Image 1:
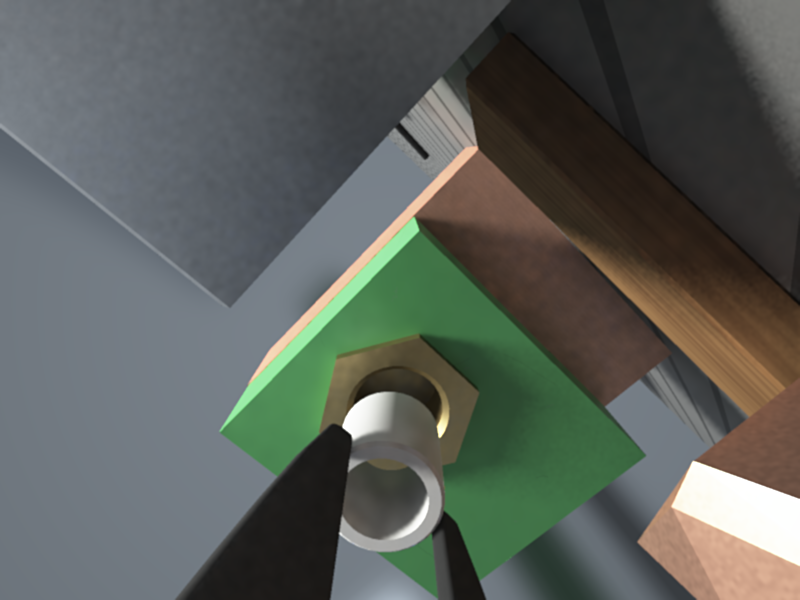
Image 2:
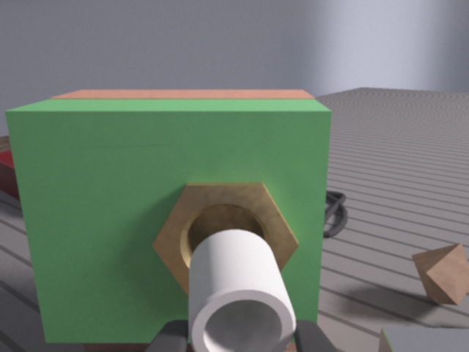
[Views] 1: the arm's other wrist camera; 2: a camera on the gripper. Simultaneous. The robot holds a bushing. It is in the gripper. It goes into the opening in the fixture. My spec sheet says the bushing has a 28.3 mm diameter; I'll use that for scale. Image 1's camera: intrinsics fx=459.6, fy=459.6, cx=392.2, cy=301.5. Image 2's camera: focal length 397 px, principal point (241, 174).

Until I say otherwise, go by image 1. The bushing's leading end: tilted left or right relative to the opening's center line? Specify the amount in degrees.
Right, 3°
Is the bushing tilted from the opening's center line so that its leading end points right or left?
Right
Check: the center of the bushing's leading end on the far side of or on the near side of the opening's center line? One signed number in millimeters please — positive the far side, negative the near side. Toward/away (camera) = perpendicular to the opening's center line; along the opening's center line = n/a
-2
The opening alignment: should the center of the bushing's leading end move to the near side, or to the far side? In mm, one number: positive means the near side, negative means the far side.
-2
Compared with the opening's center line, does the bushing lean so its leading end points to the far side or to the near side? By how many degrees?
Far side, 7°
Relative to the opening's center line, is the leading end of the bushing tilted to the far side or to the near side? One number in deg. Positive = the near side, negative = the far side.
-7
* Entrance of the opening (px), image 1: (397, 412)
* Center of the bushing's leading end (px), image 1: (390, 437)
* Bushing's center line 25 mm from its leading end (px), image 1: (384, 487)
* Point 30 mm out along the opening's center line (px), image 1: (399, 473)
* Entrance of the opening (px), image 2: (225, 245)
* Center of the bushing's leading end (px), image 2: (232, 268)
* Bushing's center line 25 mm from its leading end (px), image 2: (241, 319)
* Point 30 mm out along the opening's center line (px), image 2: (221, 293)
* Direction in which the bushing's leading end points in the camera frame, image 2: [-0.12, -0.34, 0.93]
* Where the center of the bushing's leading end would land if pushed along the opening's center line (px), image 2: (233, 244)
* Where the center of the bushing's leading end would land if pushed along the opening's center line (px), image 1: (390, 408)
